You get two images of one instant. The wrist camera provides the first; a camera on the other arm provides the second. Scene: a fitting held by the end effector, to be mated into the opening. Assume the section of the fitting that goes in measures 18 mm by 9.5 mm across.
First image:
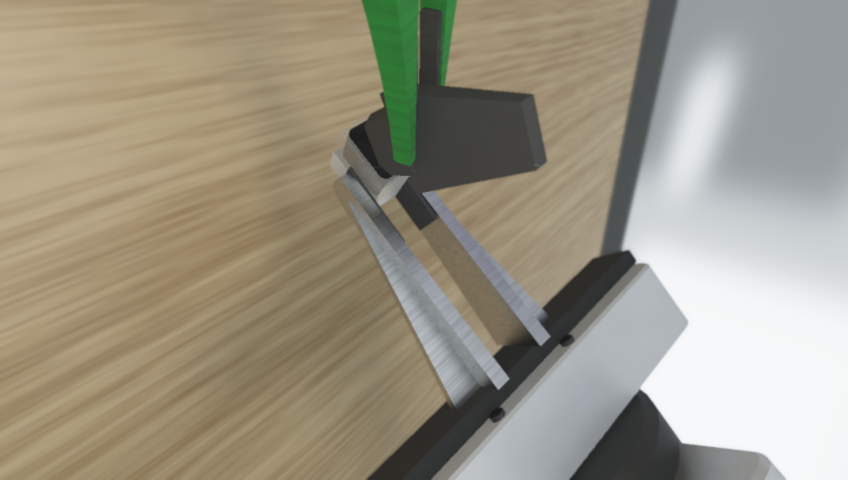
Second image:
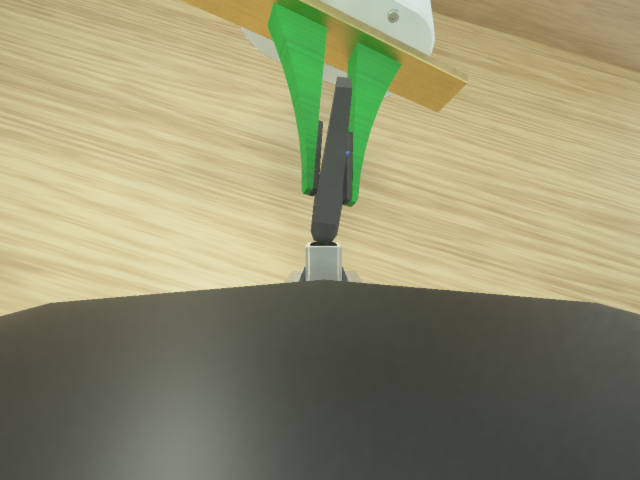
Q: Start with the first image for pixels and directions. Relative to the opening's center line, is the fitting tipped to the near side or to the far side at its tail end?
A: Near side
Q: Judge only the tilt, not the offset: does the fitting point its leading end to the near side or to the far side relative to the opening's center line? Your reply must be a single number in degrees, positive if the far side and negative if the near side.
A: 12
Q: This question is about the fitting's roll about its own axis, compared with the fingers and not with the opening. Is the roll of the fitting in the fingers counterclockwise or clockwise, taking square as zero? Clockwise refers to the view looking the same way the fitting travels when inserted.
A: Clockwise
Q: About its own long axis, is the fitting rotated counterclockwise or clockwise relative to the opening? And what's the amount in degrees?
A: Clockwise, 1 degree
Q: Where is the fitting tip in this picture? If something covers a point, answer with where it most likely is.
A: x=381, y=141
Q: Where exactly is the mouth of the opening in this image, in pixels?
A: x=377, y=148
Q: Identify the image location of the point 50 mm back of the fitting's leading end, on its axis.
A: x=528, y=133
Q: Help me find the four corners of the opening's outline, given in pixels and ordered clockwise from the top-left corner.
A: x=345, y=131, x=371, y=117, x=409, y=165, x=383, y=181
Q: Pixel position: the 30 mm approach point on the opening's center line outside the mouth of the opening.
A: x=405, y=89
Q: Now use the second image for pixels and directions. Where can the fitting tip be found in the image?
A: x=323, y=231
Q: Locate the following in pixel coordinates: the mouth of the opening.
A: x=323, y=243
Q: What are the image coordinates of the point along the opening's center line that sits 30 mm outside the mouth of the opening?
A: x=323, y=162
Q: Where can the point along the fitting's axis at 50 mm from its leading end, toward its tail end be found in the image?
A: x=343, y=87
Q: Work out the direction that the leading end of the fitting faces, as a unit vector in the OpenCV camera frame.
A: [-0.11, 0.79, 0.60]
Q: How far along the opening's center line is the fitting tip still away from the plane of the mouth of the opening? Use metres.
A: 0.0045 m
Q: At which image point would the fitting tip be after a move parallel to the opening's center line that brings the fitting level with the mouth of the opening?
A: x=323, y=243
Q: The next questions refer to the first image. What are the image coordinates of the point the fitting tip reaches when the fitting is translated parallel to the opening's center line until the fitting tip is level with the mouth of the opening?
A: x=377, y=148
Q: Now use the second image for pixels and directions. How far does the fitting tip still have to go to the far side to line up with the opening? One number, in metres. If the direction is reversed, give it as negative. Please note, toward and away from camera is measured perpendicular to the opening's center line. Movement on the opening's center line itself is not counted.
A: 0.0000
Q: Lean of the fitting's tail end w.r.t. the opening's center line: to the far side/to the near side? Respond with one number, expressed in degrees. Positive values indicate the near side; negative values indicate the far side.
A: 32
